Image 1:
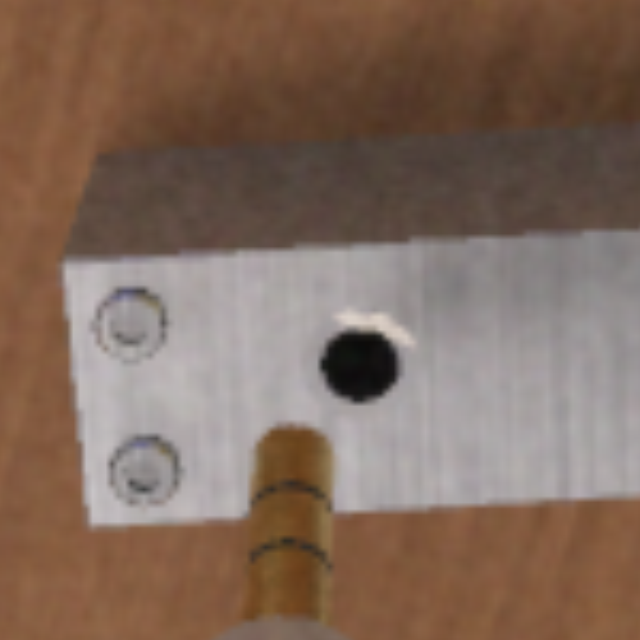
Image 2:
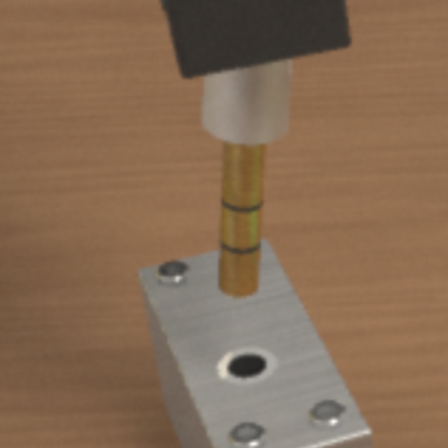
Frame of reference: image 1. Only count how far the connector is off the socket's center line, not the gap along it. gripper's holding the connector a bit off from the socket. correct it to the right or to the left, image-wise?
to the right
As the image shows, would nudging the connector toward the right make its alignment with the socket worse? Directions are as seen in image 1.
No
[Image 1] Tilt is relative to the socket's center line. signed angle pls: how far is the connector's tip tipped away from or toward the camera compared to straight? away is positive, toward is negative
-9.6°
